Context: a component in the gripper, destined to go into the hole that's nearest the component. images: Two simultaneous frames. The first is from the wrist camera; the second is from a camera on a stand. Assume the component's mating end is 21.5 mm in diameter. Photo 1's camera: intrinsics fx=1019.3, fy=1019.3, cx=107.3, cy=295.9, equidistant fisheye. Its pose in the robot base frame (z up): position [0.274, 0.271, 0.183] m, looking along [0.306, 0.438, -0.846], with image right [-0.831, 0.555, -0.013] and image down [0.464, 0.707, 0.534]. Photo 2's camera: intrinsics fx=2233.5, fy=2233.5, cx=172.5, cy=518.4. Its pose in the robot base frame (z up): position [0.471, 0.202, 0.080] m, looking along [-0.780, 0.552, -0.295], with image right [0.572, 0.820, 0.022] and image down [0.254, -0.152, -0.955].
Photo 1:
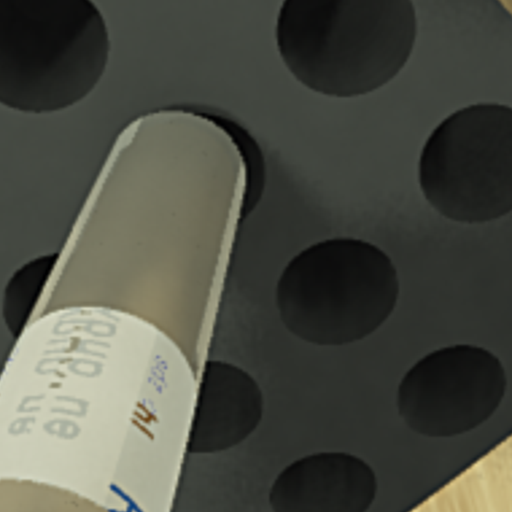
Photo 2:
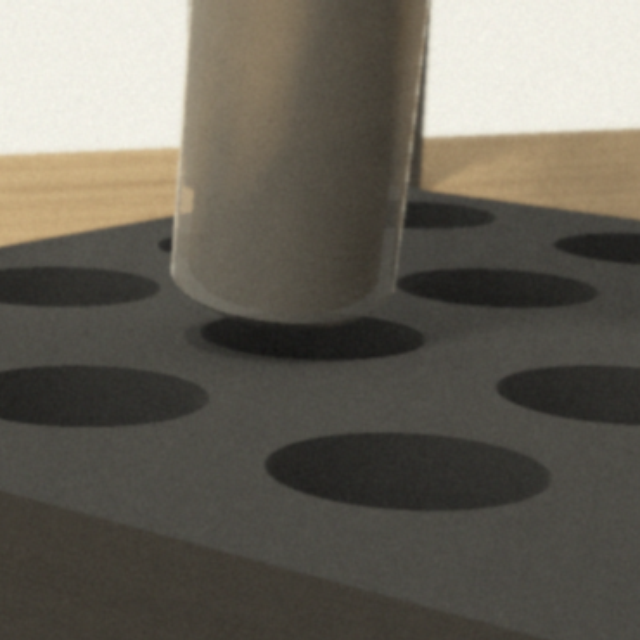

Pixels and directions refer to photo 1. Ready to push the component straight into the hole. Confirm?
Not yet. Swing the component's tail end 12° right, pivoting on its tip. Shift the component 3.1 mm right and 4.0 mm away from the camera. Then push it straight in.
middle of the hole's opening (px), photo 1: [198, 176]
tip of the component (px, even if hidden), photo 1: [177, 171]
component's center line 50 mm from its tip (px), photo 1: [109, 365]
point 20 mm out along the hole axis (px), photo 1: [207, 235]
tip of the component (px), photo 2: [282, 287]
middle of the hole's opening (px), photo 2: [312, 334]
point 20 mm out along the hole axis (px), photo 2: [321, 130]
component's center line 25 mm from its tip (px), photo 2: [305, 31]
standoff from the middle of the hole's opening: 5.5 mm
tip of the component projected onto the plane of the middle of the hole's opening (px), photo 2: [280, 342]
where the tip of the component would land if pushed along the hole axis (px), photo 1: [176, 157]
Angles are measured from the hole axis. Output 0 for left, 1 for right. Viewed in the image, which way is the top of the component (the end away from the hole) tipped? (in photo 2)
1
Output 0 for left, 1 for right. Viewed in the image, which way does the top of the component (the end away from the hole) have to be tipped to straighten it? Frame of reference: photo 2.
0
